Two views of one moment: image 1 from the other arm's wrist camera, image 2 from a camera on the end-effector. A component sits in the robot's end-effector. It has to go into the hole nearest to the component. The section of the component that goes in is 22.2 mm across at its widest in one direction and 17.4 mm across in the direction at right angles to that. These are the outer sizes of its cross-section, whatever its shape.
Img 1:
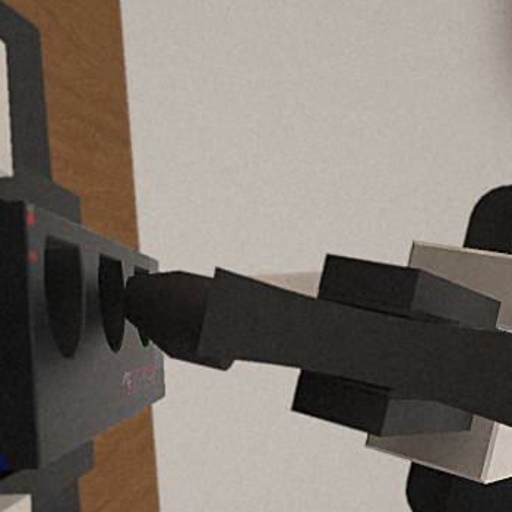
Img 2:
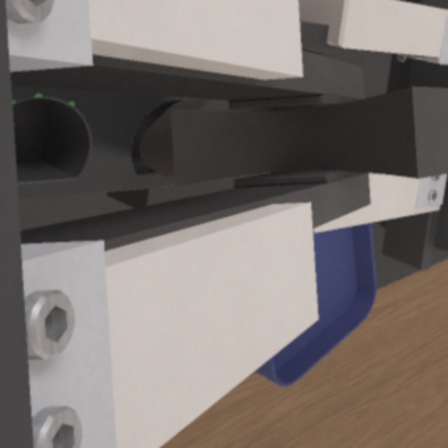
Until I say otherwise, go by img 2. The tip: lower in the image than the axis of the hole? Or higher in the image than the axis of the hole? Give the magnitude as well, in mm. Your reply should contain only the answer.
Lower, 2.3 mm
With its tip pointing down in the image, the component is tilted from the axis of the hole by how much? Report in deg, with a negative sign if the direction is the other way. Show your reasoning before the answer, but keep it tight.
Tip at [158, 149]
50 mm back along its center line: [328, 138]
If it were straight, that would be at [301, 204]
The difference has a component of 72.4 px up in the image
At about 4.84 px/mm, that's 72.4 / 4.84 = 15.0 mm
Its rear end leans asin(15.0 / 50) = 17° that way, so its tip points down in the image
So: 17
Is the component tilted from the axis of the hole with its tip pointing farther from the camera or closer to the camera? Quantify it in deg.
Closer, 3 degrees
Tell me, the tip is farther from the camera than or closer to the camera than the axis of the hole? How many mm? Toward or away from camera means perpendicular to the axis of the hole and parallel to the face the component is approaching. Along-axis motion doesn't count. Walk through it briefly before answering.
Img 2: tip at [158, 149], hole at [175, 145]
Img 1: tip at [133, 293], hole at [112, 292]
Let g be the gap along the axis, d the offset away from img 2's camera, and s the offset downward in img 2
s ≈ 2.3 mm
In img 2 it looks -3.3 mm out along the axis: 0.6 g + 0.8 d - 0.01 s = -3.3
In img 1 it looks 4.1 mm out along the axis: 0.98 g - 0.2 d + 0.08 s = 4.1
Solving: g = 2.7 mm, d = -6.2 mm
So: Closer, 6.2 mm
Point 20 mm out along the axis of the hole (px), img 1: [214, 286]
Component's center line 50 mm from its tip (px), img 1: [380, 348]
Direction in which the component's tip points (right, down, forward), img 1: [-0.94, -0.22, 0.28]
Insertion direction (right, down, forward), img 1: [-0.99, 0.05, 0.14]
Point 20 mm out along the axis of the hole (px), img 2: [226, 164]
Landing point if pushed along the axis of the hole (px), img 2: [151, 146]
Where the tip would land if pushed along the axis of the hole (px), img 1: [119, 293]
